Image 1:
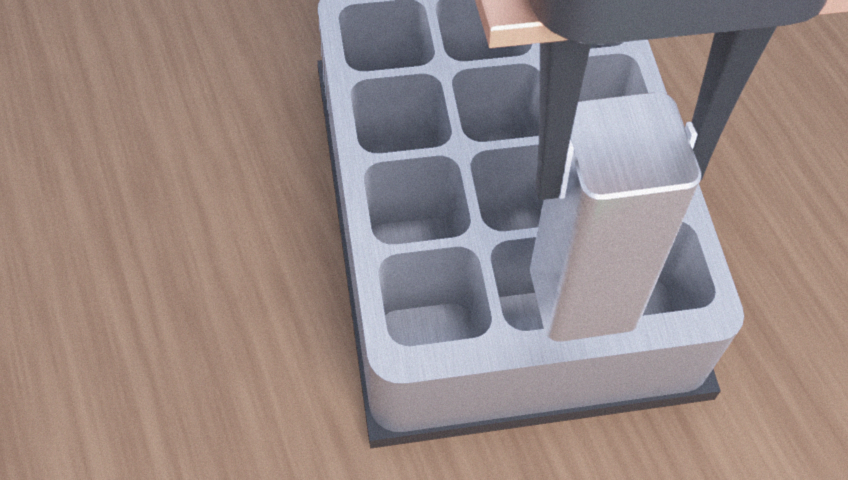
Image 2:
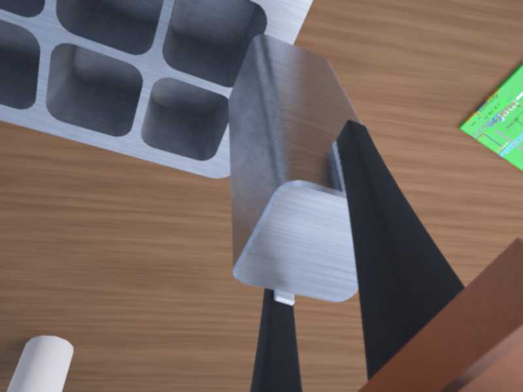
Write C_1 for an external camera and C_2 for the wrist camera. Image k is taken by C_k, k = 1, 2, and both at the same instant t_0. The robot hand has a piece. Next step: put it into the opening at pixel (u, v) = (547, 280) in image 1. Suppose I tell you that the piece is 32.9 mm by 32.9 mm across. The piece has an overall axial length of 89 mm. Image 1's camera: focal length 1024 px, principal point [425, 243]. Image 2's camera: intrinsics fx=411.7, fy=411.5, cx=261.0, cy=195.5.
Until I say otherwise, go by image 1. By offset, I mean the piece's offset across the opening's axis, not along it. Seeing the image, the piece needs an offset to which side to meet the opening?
The left

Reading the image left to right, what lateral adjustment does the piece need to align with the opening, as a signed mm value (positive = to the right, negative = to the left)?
-14.1 mm

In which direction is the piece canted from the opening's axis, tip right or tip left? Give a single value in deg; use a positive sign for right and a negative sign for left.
1

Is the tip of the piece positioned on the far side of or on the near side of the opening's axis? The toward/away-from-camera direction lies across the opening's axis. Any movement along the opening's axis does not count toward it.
Near side

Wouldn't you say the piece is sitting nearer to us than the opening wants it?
Yes
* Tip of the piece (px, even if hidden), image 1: [583, 295]
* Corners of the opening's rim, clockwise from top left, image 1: [486, 242], [585, 230], [610, 320], [506, 333]
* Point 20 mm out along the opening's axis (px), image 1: [554, 255]
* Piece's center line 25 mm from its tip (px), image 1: [594, 259]
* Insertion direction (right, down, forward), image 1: [-0.03, 0.51, 0.86]
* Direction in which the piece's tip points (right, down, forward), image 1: [-0.01, 0.51, 0.86]
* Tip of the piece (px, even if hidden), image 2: [278, 84]
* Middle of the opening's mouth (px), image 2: [214, 37]
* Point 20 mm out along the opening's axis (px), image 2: [214, 53]
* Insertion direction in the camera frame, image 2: [-0.09, -0.62, 0.78]
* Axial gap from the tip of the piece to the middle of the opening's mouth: 35.7 mm
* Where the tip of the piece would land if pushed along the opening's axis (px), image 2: [269, 53]
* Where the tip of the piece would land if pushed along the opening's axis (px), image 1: [567, 339]

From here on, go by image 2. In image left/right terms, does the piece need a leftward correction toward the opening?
Yes

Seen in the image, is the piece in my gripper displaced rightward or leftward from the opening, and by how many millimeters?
Rightward, 23.5 mm

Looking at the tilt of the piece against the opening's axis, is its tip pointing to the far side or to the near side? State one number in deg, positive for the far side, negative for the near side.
-1
